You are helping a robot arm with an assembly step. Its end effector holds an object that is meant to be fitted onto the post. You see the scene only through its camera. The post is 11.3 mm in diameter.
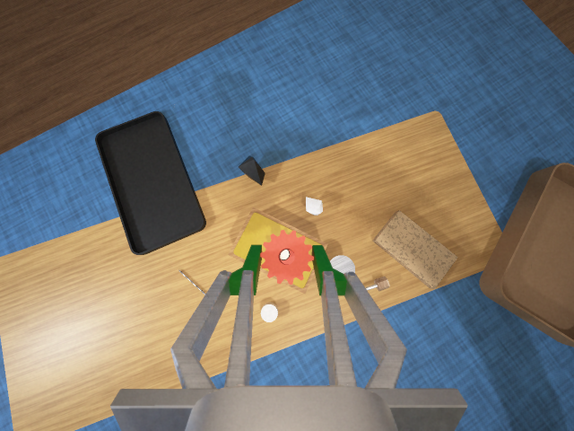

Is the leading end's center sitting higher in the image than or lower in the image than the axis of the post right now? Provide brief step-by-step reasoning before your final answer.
Leading end at [287, 257], post at [283, 254]
Gap along the axis ≈ 12.9 mm
Pushed straight on, it lands at [287, 256]
Its miss has a component of 2.7 px down in the image
Scale that way ≈ 1.15 px/mm
Offset = 2.7 / 1.15 = 2.3 mm
Final answer: lower
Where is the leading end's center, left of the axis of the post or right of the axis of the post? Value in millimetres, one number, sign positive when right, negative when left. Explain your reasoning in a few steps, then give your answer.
Leading end at [287, 257], post at [283, 254]
Gap along the axis ≈ 12.9 mm
Pushed straight on, it lands at [287, 256]
Its miss has a component of 3.8 px right
Scale that way ≈ 1.13 px/mm
Offset = 3.8 / 1.13 = 3.4 mm
Final answer: 3.4
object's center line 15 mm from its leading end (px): [286, 256]
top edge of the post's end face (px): [283, 248]
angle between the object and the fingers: 34 degrees
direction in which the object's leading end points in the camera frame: [0.04, 0.20, 0.98]
